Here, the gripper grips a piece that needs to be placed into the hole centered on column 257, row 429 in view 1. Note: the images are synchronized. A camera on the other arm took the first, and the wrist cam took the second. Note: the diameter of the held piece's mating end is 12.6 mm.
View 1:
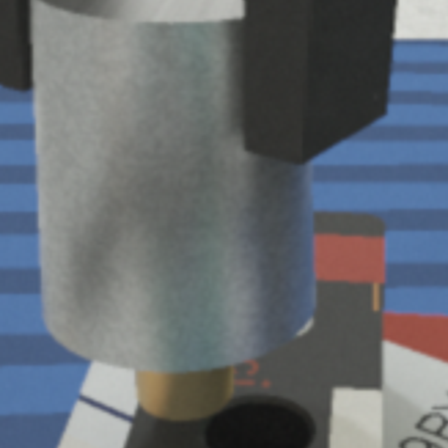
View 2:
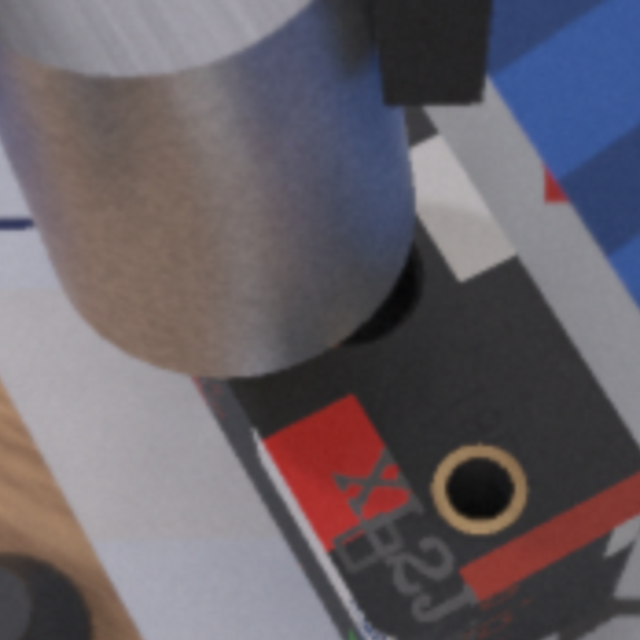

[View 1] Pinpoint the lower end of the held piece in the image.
(185, 393)
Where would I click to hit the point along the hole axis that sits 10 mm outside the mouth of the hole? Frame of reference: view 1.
(258, 365)
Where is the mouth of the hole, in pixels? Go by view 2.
(349, 276)
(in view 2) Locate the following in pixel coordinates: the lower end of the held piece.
(252, 286)
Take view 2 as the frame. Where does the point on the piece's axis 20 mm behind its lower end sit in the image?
(220, 171)
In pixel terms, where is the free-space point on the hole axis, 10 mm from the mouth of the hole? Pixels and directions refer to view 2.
(345, 226)
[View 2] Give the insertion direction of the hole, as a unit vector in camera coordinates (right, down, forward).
[-0.03, 0.23, 0.97]
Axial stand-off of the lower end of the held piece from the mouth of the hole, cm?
0.34 cm
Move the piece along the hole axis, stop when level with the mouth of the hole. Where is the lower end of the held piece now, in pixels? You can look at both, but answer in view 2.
(255, 302)
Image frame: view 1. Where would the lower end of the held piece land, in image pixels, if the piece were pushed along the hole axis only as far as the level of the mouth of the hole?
(185, 415)
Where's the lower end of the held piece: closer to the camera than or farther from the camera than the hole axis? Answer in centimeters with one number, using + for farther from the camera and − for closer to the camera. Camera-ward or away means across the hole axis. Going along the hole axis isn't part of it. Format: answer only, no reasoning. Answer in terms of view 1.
0.34
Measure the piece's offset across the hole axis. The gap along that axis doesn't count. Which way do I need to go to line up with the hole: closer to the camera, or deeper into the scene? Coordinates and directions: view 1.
Closer to the camera.
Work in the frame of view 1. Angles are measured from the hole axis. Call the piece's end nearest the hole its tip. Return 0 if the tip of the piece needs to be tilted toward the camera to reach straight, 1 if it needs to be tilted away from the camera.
1
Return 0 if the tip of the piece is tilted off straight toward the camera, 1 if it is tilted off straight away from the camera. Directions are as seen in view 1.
0
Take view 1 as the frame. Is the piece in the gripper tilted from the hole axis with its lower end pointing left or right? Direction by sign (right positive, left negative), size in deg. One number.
1
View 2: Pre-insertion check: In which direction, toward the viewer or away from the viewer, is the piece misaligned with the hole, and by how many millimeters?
Toward the viewer, 1.4 mm
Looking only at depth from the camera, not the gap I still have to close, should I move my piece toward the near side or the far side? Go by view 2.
Toward the far side.
